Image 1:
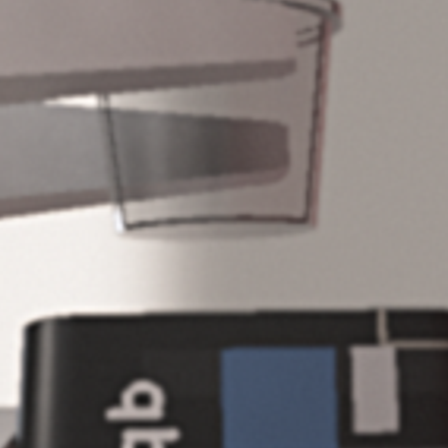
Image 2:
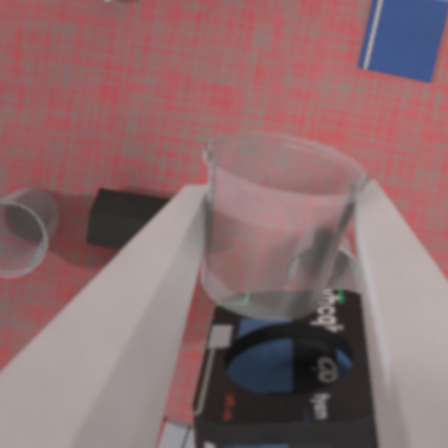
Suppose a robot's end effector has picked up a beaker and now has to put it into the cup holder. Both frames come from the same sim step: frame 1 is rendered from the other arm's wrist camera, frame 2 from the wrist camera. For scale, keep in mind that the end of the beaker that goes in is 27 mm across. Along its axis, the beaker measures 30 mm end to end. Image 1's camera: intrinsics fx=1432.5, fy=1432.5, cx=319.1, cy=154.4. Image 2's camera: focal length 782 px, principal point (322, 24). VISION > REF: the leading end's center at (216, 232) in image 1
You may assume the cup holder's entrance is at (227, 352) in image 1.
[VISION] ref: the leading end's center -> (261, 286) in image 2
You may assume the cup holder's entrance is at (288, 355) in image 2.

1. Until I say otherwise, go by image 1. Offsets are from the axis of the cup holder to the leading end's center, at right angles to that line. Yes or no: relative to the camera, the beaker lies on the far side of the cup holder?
Yes
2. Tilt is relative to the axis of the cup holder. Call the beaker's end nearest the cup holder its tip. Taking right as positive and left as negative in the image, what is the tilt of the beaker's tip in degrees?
1.6°
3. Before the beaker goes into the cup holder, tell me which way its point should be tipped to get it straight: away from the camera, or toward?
Toward
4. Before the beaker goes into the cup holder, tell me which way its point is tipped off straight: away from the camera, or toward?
Away
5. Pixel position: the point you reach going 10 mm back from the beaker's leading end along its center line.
(214, 158)
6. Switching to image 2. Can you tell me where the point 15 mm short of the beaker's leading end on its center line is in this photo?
(274, 224)
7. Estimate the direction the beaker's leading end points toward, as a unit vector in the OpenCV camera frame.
[-0.21, 0.96, 0.16]
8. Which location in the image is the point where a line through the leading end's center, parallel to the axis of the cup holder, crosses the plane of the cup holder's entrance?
(263, 360)
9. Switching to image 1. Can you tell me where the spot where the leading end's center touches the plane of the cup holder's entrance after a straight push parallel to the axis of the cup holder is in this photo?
(216, 362)
